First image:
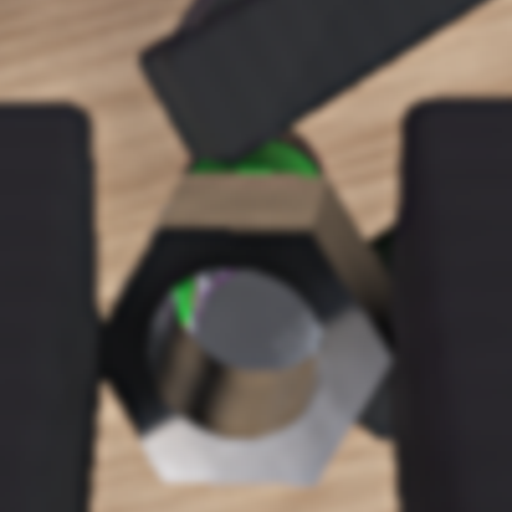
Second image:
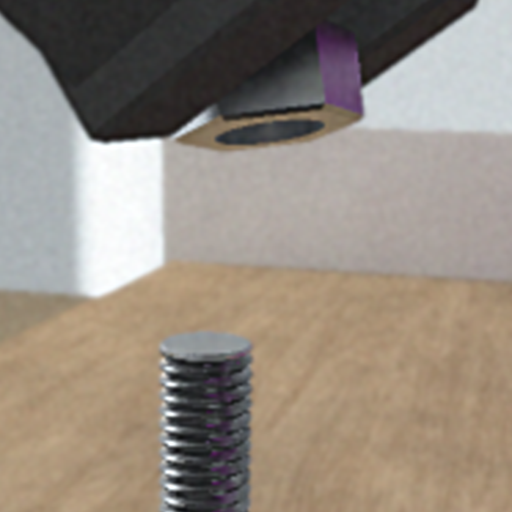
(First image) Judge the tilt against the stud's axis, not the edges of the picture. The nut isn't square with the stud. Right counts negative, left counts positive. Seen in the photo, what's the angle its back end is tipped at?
9°

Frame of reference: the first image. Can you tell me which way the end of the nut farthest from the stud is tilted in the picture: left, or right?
Left

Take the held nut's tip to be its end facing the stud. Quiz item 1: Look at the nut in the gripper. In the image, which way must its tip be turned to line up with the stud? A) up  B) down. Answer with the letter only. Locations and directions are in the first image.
B

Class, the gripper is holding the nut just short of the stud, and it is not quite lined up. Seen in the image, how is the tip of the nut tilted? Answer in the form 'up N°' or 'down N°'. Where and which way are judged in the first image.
up 14°

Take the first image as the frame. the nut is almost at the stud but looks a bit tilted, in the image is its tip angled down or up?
its tip is angled up.

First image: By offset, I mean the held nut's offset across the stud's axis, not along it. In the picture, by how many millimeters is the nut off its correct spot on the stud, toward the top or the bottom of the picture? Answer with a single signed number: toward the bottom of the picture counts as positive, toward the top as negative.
-4.1 mm
